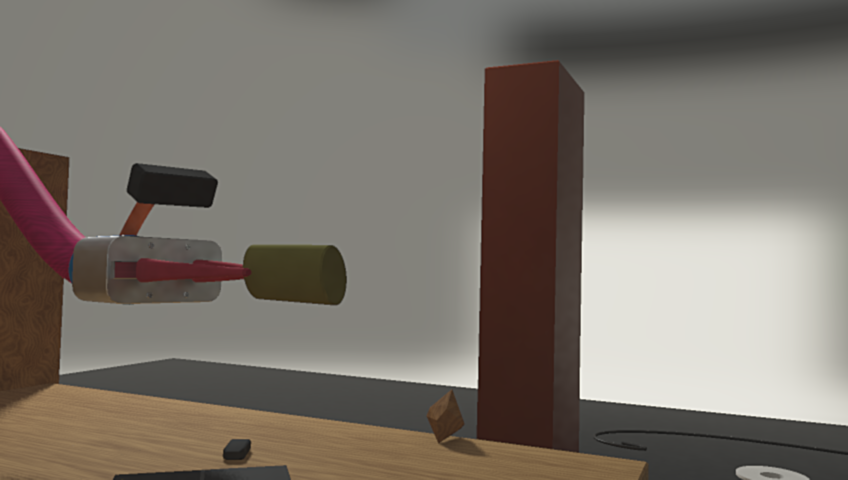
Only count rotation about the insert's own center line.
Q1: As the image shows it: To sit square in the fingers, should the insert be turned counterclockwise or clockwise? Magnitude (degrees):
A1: clockwise, 13.0°

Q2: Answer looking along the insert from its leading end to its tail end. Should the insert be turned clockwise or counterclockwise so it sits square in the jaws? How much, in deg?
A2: clockwise, 13.0°

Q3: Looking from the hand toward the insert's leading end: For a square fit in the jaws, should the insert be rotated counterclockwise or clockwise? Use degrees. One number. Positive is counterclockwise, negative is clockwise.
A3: 13.0
